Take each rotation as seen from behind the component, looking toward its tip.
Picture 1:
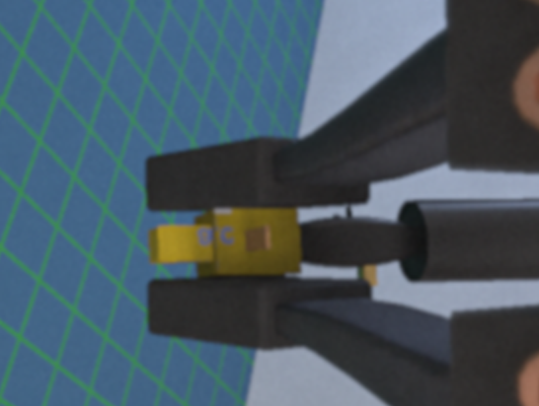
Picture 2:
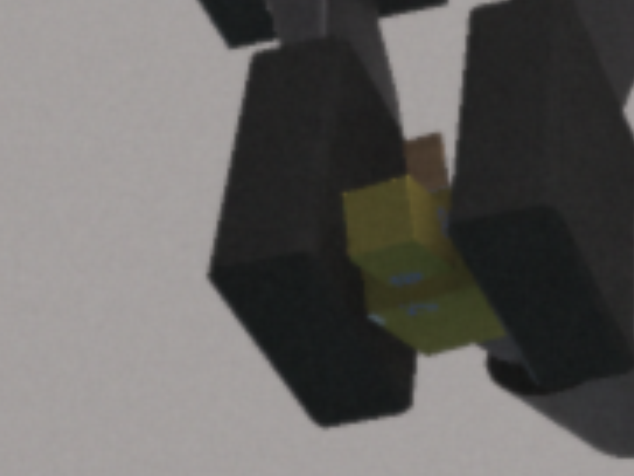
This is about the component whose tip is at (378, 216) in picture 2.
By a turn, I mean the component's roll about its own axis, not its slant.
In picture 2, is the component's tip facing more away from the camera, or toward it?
Toward
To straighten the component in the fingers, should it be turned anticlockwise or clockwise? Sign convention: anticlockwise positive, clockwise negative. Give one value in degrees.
5
